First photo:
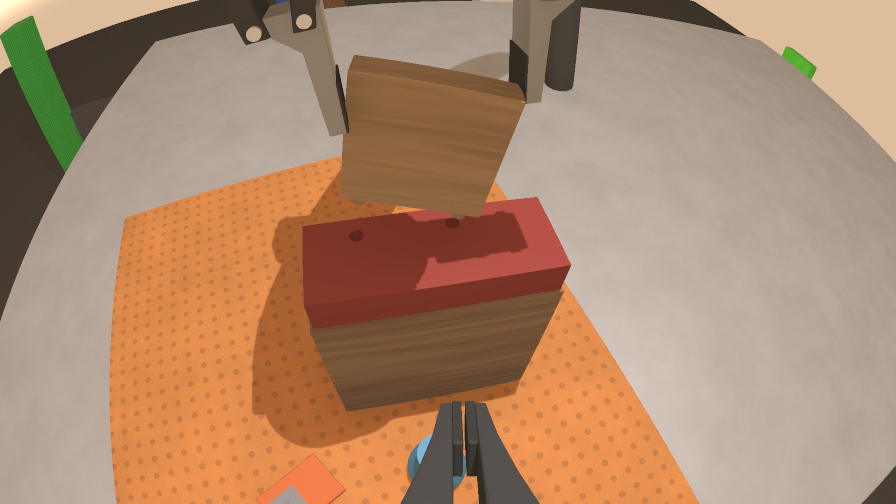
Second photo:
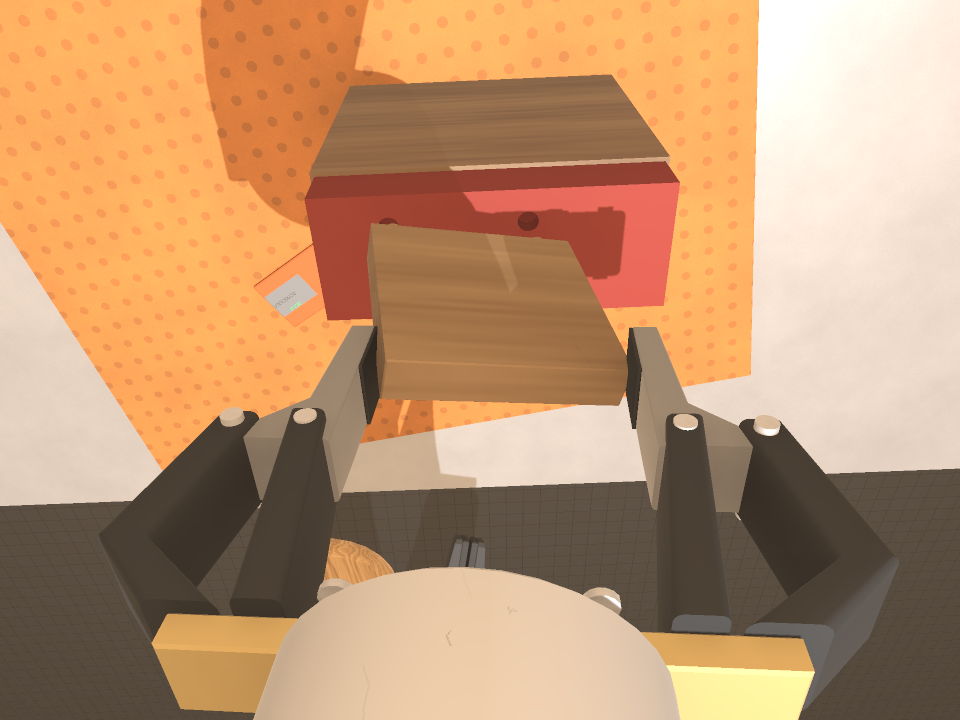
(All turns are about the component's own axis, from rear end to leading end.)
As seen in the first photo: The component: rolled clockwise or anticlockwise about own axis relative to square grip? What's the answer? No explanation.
Clockwise
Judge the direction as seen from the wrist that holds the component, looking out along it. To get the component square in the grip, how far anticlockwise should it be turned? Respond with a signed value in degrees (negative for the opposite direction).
14
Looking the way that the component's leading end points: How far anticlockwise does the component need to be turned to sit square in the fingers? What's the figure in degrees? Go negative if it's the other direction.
14
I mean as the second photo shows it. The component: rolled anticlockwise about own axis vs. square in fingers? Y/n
No
